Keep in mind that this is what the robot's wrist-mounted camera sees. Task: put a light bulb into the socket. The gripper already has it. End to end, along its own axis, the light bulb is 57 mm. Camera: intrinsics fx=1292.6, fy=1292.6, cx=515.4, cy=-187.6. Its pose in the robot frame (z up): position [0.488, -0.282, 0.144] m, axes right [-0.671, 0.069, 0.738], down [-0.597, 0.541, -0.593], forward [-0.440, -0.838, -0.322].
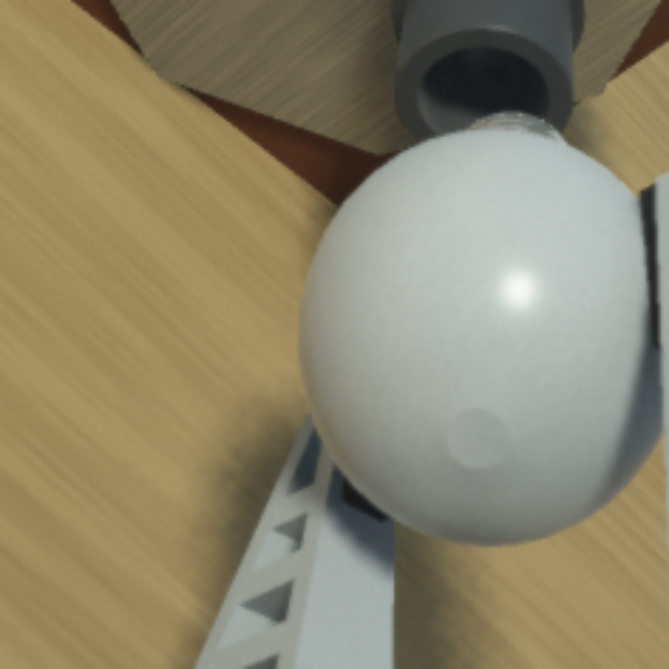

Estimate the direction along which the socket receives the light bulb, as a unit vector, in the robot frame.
[-0.12, -0.99, 0.00]
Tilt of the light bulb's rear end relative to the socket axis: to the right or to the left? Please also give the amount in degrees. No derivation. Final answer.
left, 3°
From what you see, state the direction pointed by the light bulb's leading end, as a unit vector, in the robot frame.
[-0.40, -0.89, -0.22]
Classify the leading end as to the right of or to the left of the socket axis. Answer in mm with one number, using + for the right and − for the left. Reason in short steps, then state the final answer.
Leading end at (511, 172), socket at (483, 99)
Gap along the axis ≈ 9.6 mm
Pushed straight in, it lands at (512, 121)
Its miss has a component of 30.0 px to the right
Scale that way ≈ 7.53 px/mm
Offset = 30.0 / 7.53 = 4.0 mm
=> 4.0
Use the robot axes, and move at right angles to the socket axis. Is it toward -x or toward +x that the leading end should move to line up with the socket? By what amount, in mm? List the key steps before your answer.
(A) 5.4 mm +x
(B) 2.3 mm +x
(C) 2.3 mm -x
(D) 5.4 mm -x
Move to the right ≈ -4.0 mm, along [-0.70, 0.09, 0.71]
Move further from the camera ≈ -3.6 mm, along [-0.71, 0.09, -0.70]
x: -4.0 × -0.7 + -3.6 × -0.71 = 5.4 mm
=> A
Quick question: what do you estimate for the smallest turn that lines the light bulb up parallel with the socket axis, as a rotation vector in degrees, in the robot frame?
[-13, 2, 17]
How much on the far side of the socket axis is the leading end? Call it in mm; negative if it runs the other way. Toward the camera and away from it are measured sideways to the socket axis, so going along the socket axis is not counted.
3.6
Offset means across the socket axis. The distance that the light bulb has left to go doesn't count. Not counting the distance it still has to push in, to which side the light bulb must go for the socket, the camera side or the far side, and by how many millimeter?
To the camera side, 3.6 mm.
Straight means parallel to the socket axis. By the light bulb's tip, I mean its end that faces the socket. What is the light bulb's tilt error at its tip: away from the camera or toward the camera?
The tip is off by 21° away from the camera.
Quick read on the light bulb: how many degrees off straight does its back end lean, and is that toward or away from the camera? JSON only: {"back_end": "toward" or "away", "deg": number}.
{"back_end": "toward", "deg": 21}
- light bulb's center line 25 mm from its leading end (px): (500, 262)
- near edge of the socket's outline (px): (485, 46)
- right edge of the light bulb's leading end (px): (572, 176)
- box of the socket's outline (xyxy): [418, 46, 549, 149]
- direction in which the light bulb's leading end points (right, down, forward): [0.05, -0.11, 0.99]
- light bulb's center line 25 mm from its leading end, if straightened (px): (507, 334)
